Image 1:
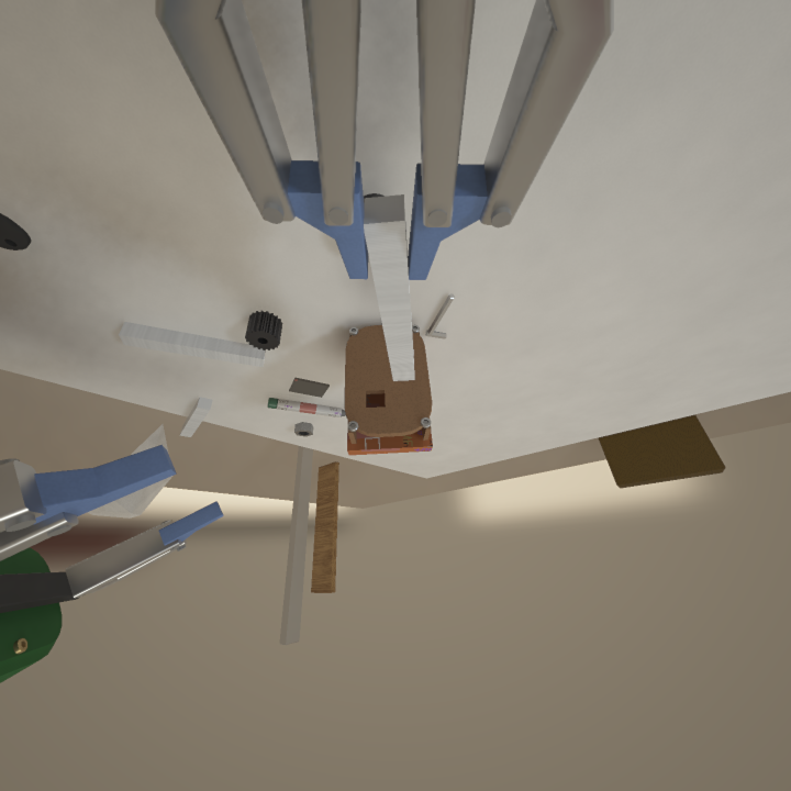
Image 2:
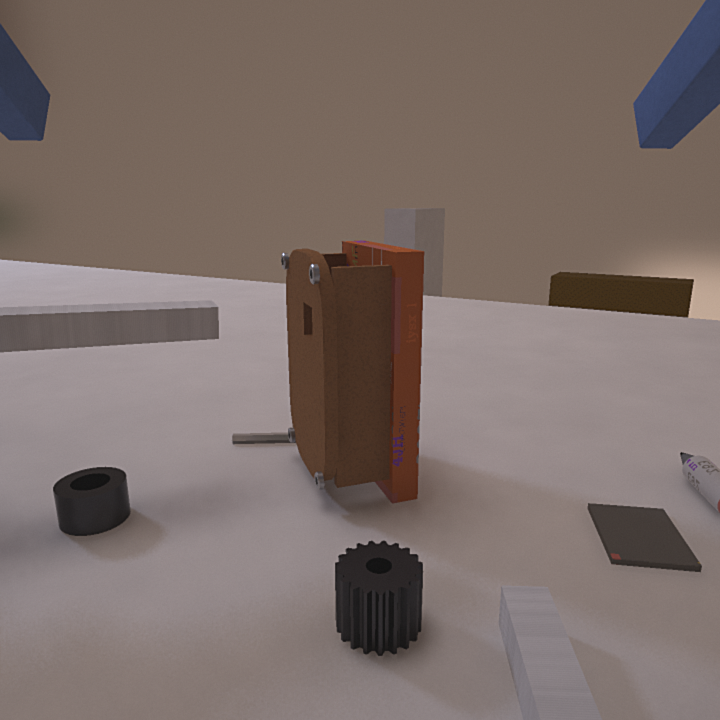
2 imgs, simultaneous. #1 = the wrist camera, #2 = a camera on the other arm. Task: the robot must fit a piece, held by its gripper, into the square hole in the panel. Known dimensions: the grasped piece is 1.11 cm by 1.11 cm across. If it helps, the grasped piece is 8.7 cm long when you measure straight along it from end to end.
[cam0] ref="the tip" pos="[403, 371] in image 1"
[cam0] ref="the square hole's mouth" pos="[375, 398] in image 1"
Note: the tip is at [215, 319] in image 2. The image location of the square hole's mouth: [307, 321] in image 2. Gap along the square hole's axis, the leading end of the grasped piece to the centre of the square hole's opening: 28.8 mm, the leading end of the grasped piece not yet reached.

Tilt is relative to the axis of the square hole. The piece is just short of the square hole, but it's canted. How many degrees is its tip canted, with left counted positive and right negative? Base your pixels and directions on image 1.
-6°
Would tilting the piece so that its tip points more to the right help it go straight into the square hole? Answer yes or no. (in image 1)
no
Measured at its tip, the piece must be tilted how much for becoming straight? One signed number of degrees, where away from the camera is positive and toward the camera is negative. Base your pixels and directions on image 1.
-3°
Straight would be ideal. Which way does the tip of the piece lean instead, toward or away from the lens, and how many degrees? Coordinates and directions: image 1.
Away from the lens, 3°
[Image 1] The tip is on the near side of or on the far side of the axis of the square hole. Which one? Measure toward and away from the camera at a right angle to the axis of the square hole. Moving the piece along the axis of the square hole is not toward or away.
Far side
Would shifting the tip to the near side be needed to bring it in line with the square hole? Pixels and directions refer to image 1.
Yes
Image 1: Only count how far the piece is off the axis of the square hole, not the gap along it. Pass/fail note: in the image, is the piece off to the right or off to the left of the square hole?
Off to the right
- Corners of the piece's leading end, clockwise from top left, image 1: [393, 362], [414, 361], [414, 380], [393, 381]
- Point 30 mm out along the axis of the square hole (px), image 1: [372, 371]
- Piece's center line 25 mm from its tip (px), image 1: [400, 343]
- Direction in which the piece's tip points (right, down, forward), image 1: [0.09, 0.43, 0.90]
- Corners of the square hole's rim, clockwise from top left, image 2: [303, 301], [311, 307], [312, 342], [304, 334]
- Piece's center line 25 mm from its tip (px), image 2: [138, 322]
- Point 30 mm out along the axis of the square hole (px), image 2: [216, 328]
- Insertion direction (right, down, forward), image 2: [0.94, -0.09, 0.32]
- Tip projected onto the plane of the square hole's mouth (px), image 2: [296, 313]
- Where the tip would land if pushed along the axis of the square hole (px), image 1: [402, 397]
